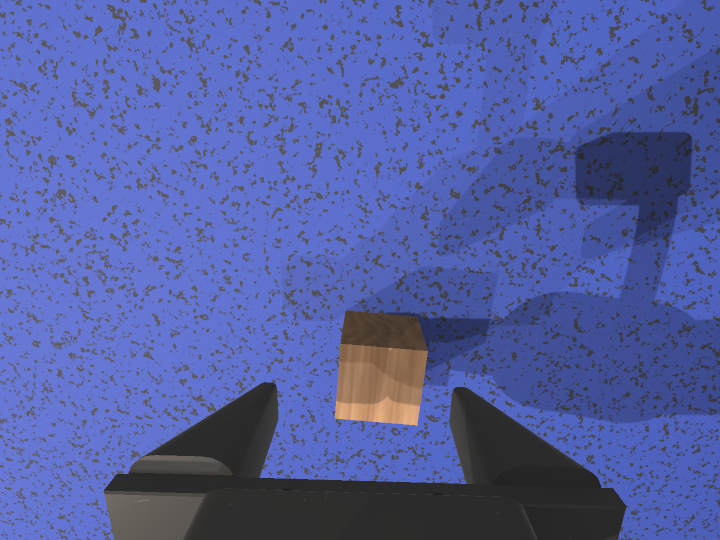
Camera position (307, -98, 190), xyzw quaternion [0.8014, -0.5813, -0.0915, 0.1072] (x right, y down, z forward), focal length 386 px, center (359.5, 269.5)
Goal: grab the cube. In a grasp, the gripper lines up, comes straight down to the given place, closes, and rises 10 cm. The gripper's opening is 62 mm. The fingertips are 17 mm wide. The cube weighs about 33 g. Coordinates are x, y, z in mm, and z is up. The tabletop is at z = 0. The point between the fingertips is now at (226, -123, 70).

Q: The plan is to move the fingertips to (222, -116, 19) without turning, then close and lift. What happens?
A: A finger hits the cube on the way in.

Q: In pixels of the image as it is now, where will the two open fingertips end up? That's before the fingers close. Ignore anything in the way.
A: (285, 342) and (412, 345)

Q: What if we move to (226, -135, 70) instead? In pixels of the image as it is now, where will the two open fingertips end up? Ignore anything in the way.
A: (308, 411) and (480, 415)

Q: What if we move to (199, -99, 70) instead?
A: (199, 443) and (364, 448)

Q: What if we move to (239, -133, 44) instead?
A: (323, 345) and (473, 349)

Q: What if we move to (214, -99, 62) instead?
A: (214, 398) and (376, 403)

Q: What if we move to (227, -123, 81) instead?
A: (270, 420) and (458, 425)

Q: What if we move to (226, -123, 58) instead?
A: (285, 383) and (445, 387)

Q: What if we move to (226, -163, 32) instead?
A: (381, 376) and (516, 380)
